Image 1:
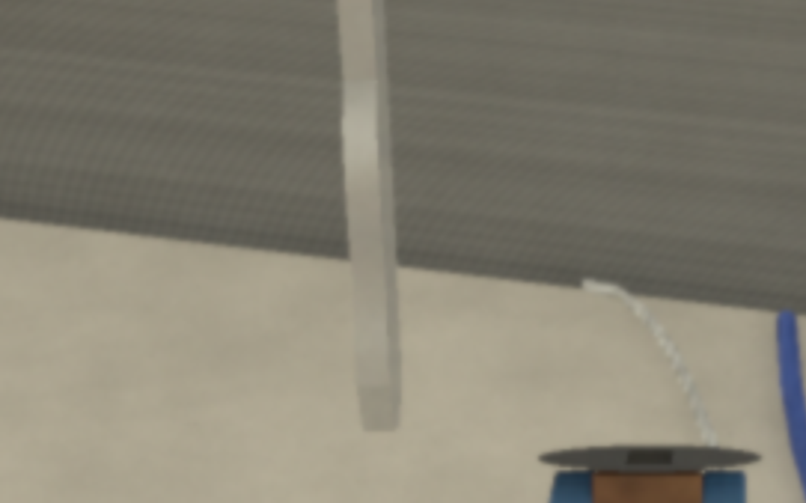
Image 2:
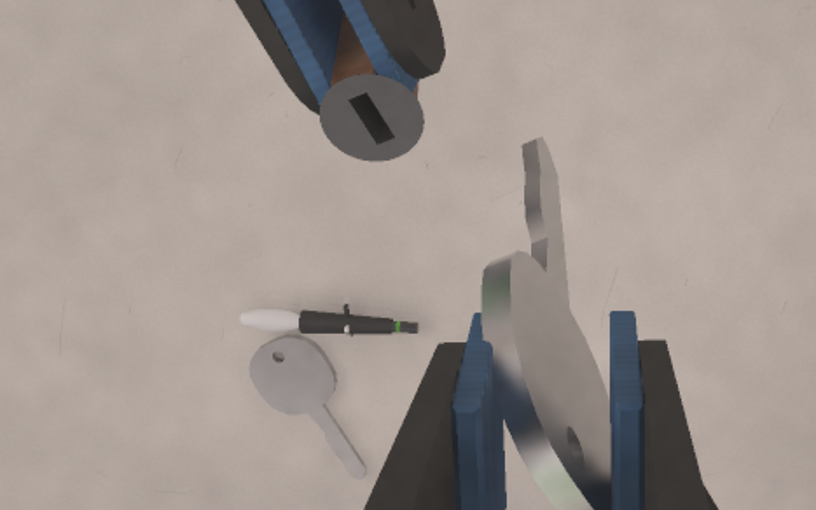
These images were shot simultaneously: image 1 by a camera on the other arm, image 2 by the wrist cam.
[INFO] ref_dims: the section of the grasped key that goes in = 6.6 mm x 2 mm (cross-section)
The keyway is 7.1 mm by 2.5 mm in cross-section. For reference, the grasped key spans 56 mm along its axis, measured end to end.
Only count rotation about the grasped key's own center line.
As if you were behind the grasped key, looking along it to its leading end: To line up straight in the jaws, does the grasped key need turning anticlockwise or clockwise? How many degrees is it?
Clockwise, 23°
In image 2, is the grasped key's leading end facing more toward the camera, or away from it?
Away
